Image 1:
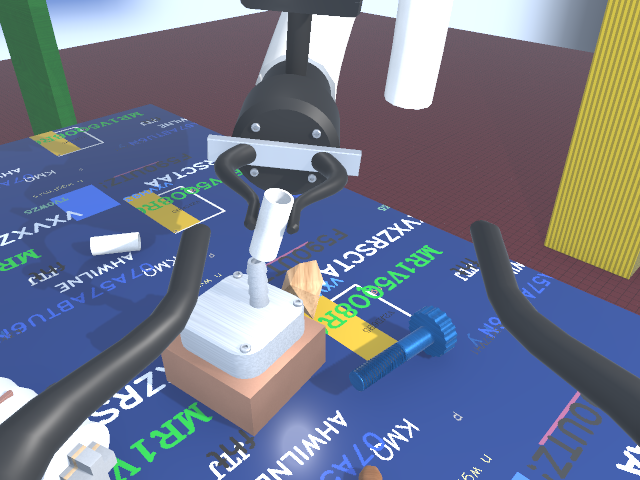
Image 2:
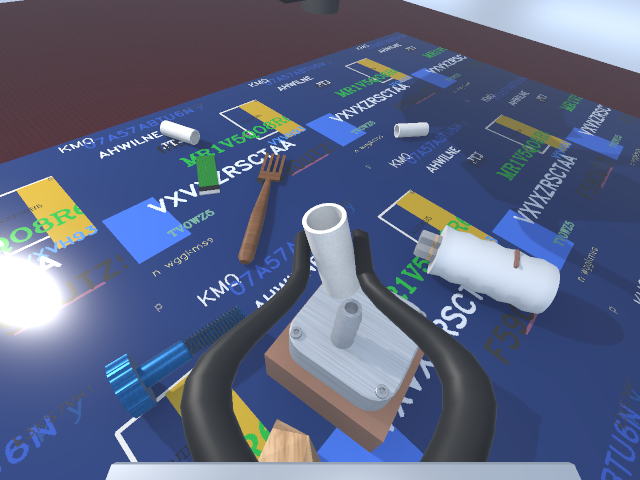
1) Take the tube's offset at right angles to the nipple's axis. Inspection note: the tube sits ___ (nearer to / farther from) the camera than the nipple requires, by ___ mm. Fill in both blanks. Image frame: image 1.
Nearer to, 6 mm
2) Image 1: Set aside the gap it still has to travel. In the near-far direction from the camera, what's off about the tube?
It's too near the camera.
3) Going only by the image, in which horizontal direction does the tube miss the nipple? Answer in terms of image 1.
Rightward
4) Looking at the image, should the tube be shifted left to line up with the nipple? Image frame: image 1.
Yes
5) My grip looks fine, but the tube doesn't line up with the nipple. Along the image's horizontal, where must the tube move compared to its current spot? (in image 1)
To the left of it.
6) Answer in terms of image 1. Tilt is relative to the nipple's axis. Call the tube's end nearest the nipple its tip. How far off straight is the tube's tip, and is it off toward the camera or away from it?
7°, away from the camera
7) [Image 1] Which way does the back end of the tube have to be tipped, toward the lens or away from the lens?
Away from the lens
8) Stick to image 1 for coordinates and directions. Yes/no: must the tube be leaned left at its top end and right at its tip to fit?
yes
